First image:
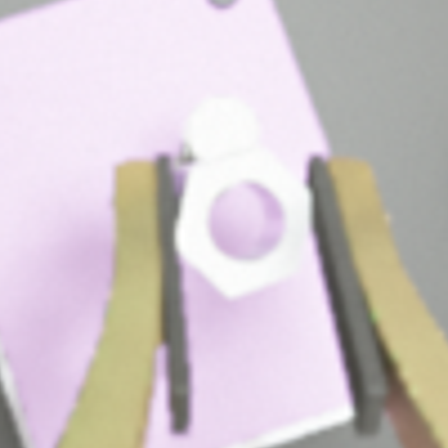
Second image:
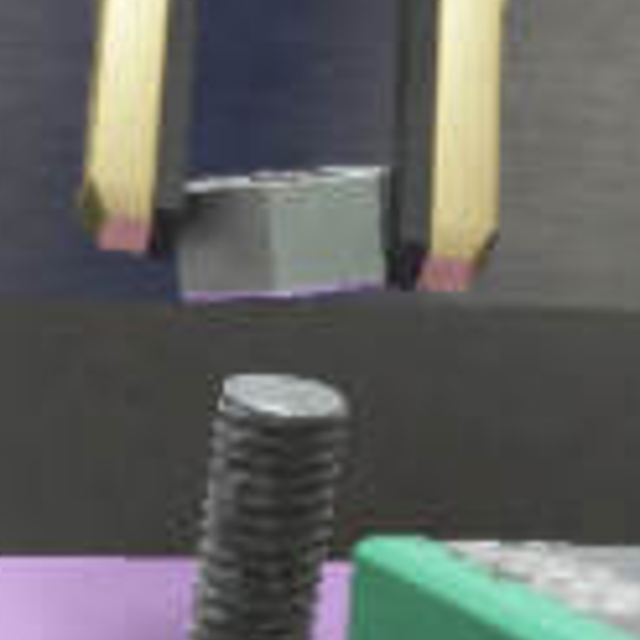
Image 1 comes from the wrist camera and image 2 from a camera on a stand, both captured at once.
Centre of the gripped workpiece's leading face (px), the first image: (224, 219)
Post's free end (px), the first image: (223, 130)
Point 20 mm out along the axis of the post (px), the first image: (246, 79)
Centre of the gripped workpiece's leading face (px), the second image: (290, 287)
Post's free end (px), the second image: (285, 392)
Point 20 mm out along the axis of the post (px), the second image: (331, 73)
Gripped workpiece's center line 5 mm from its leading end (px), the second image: (283, 207)
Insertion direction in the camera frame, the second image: [-0.13, 0.98, 0.13]
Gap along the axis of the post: 3.9 mm
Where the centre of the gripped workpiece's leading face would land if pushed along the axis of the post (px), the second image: (282, 346)
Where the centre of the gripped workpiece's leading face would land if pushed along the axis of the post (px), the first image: (220, 225)
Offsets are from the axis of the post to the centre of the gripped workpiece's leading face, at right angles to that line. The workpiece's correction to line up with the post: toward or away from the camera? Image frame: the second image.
Toward
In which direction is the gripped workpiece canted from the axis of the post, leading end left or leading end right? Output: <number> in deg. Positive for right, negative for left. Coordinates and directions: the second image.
13
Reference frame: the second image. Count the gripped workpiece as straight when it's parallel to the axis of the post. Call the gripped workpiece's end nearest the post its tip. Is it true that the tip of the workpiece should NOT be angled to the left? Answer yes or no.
no
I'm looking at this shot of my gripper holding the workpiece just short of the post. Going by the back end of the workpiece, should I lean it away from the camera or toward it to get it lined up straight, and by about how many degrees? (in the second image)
Toward the camera, 10°
